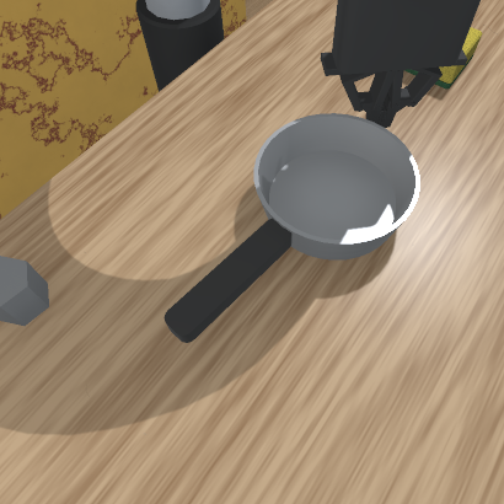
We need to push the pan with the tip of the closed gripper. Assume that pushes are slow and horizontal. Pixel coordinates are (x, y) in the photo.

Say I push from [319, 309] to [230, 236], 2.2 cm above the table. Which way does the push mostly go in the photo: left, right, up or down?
left

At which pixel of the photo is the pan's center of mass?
[326, 198]

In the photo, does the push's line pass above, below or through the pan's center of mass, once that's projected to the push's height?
Below it

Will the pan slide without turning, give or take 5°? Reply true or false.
false
